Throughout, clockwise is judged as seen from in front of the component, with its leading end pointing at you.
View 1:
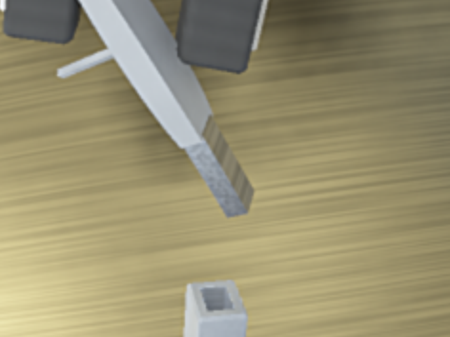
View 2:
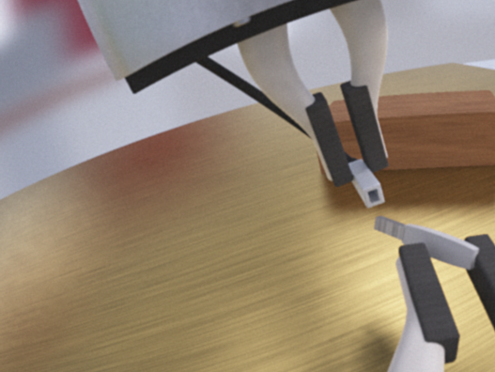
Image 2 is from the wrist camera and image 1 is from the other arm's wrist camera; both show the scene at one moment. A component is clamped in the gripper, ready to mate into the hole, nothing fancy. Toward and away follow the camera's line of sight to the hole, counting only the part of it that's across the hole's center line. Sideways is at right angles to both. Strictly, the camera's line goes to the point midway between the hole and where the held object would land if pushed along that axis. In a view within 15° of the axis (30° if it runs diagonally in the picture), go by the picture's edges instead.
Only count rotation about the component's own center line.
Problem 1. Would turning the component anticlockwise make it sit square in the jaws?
No
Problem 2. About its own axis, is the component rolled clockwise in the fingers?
No
